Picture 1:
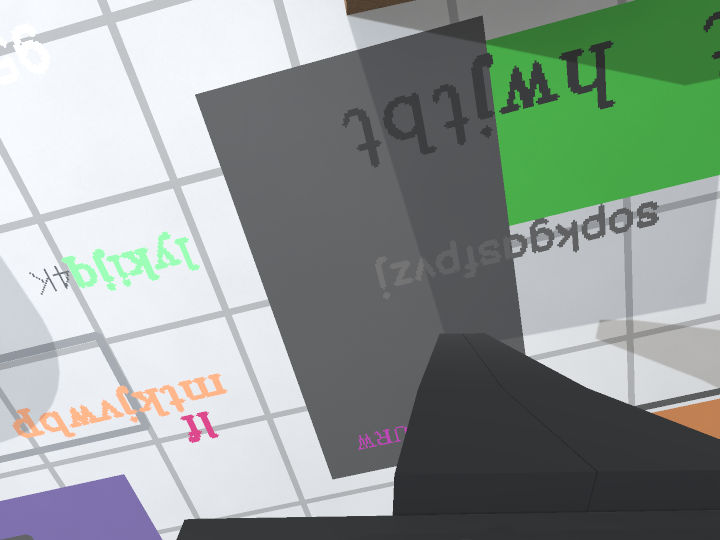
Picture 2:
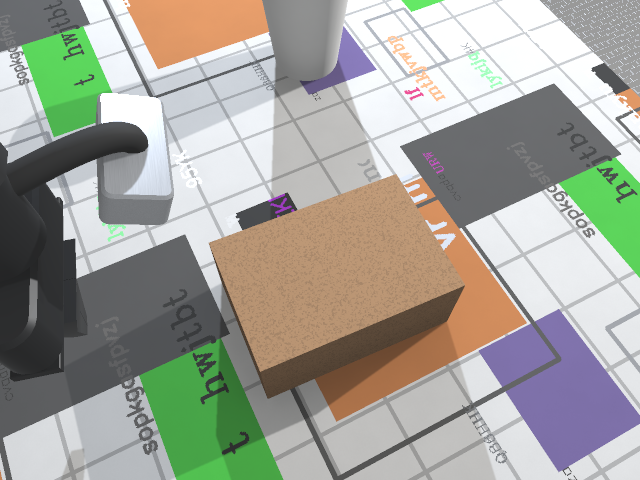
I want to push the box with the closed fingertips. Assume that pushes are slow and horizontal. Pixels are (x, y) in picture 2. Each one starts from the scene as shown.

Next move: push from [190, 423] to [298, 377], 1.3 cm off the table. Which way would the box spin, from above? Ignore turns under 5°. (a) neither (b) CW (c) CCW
c

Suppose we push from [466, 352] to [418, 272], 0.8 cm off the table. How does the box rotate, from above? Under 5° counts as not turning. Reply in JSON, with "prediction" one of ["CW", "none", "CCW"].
{"prediction": "CCW"}

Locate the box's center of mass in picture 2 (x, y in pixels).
[333, 284]

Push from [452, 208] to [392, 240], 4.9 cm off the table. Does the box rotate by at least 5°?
No

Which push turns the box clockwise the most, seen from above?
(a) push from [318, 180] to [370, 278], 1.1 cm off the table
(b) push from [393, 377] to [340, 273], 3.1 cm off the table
(a)
